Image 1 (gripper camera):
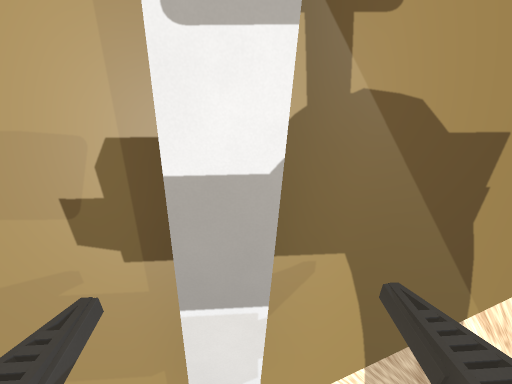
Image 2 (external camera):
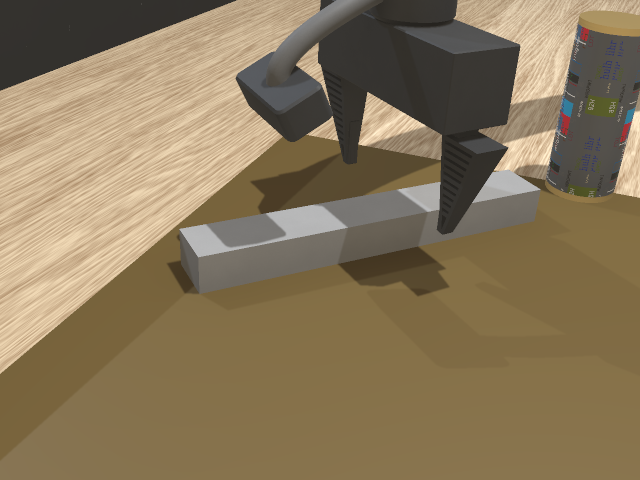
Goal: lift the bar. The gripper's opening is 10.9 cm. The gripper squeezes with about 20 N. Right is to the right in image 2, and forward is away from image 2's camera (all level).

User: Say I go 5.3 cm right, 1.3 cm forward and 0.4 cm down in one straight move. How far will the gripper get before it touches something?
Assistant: All the way
